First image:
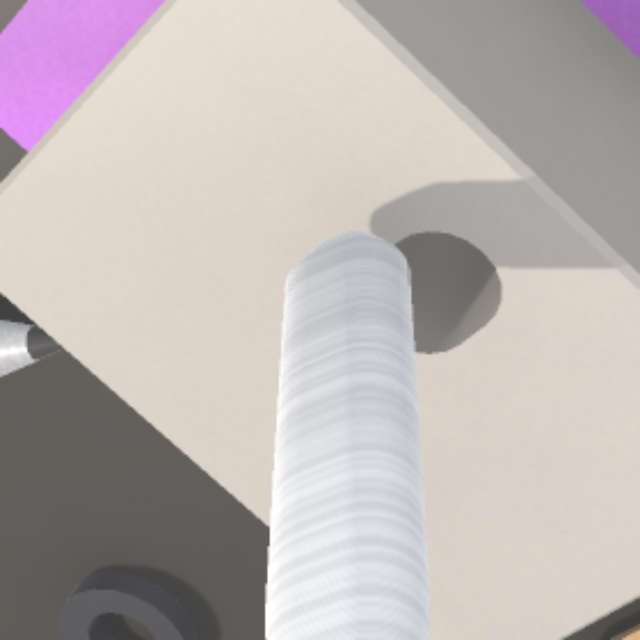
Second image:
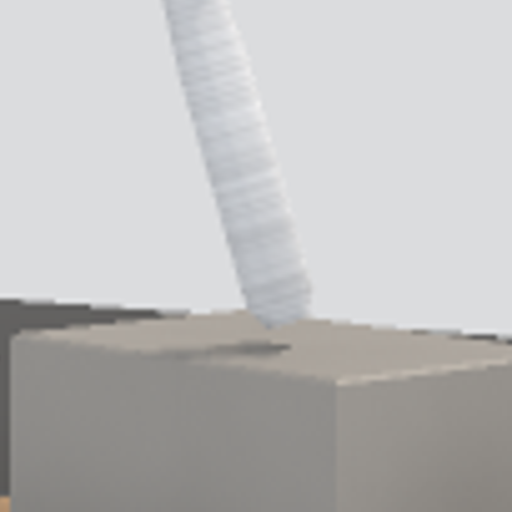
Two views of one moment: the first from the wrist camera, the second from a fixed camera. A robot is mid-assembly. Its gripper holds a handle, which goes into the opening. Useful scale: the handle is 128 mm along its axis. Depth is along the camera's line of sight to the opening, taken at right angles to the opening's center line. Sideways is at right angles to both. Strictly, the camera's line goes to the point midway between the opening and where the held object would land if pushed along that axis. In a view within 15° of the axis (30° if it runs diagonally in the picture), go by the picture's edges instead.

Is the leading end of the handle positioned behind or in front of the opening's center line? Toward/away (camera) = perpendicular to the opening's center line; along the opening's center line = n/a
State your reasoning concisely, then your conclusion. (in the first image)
The first image: leading end at (347, 257), opening at (429, 294)
The second image: leading end at (286, 322), opening at (249, 348)
Let g be the gap along the axis, d the offset away from the first image's camera, and s the offset to the right in the first image
s ≈ -8.4 mm
In the first image it looks 0.0 mm out along the axis: 0.6 g + 0.8 d + 0.04 s = 0.0
In the second image it looks 4.2 mm out along the axis: 0.99 g + 0.11 d + 0.05 s = 4.2
Solving: g = 5.0 mm, d = -3.4 mm
Final answer: In front

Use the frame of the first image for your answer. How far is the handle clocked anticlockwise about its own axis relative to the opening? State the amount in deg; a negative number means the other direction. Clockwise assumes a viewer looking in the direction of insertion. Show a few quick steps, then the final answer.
Across its leading end, its midline runs from (314, 271) to (380, 242)
Matched to the opening, that would run from (322, 280) to (372, 233)
So it's rolled about 21° clockwise
Final answer: -21

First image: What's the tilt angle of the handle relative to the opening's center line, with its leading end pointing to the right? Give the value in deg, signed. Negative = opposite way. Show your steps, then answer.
Leading end at (347, 257)
30 mm back along its center line: (347, 477)
If it were straight, that would be at (233, 464)
The difference has a component of 107.6 px to the right
At about 13.16 px/mm, that's 107.6 / 13.16 = 8.2 mm
Its back end leans asin(8.2 / 30) = 16° that way, so its leading end points to the left
Final answer: -16

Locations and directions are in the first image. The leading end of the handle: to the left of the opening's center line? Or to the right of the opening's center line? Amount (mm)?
Left, 8.4 mm
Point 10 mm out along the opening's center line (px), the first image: (401, 354)
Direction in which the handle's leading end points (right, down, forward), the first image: [0.00, -0.54, 0.84]
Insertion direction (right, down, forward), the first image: [0.29, -0.51, 0.81]
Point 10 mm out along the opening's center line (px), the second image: (249, 287)
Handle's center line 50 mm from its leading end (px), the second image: (200, 25)
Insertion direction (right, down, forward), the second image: [-0.01, 0.99, 0.14]
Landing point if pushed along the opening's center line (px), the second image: (286, 353)
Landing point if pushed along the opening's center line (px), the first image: (362, 229)
